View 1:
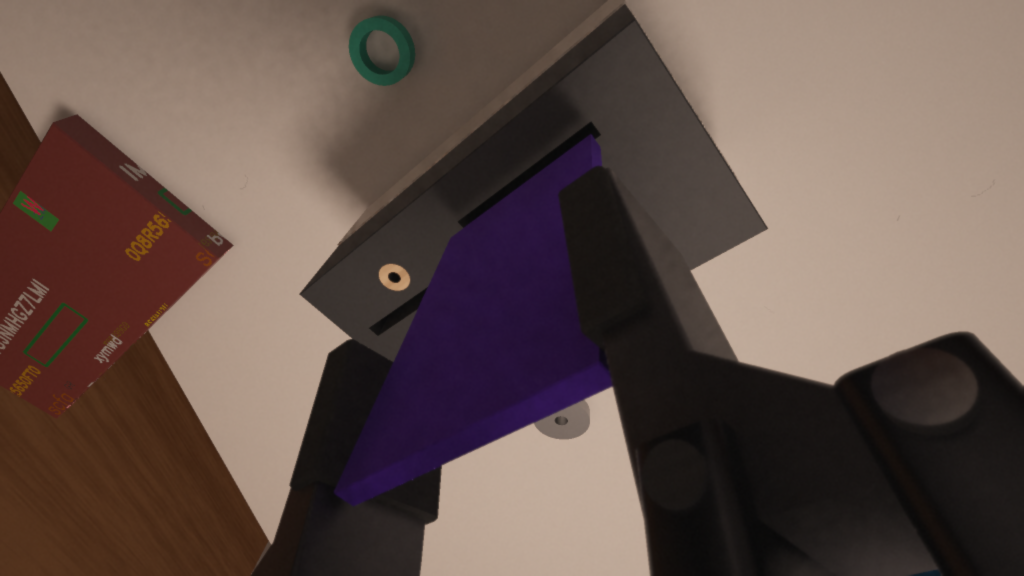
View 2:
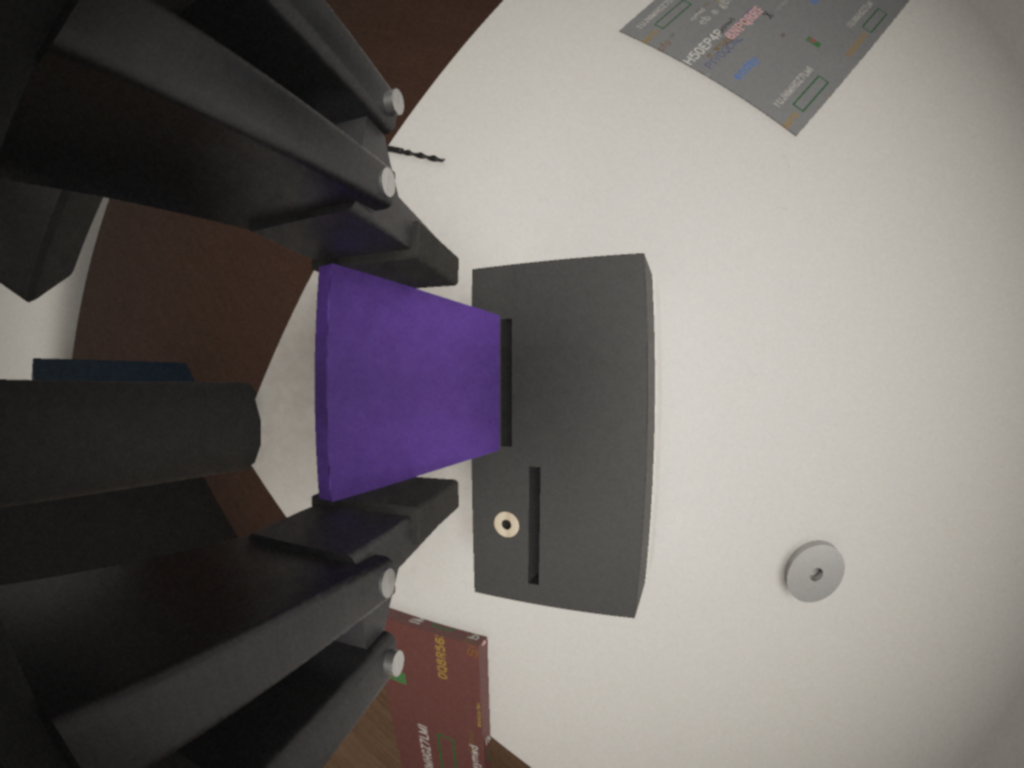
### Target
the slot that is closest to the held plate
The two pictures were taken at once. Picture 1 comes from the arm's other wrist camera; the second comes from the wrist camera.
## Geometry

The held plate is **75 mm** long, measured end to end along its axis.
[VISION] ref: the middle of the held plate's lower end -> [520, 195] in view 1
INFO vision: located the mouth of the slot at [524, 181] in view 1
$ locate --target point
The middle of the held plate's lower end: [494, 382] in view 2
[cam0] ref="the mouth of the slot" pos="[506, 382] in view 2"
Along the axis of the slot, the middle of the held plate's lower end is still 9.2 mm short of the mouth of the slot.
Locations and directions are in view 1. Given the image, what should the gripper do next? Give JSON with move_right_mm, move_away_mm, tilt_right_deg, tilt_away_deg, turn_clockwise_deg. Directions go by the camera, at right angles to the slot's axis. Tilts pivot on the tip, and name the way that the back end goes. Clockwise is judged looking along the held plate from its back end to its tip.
{"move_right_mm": 0.2, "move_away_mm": 0.1, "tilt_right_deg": 0, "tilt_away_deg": 0, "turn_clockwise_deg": 0}
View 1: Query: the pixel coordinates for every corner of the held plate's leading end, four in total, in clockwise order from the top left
[450, 237], [590, 133], [600, 146], [460, 247]
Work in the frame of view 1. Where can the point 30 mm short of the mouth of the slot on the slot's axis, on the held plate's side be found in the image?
[510, 236]
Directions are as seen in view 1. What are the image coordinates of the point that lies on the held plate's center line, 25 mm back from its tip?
[507, 245]
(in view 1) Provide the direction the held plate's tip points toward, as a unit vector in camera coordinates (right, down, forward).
[0.12, -0.55, 0.82]
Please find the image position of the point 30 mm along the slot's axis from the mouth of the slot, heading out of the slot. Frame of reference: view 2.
[464, 382]
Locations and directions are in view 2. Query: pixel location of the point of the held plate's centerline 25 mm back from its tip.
[455, 382]
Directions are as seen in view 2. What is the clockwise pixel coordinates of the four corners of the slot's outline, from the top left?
[500, 319], [511, 318], [511, 446], [500, 446]
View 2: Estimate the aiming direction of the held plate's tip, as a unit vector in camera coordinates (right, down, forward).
[0.39, 0.00, 0.92]
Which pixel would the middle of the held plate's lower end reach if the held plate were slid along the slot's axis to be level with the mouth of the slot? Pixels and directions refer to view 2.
[505, 382]
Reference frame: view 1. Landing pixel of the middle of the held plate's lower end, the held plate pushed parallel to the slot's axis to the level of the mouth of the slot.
[523, 180]
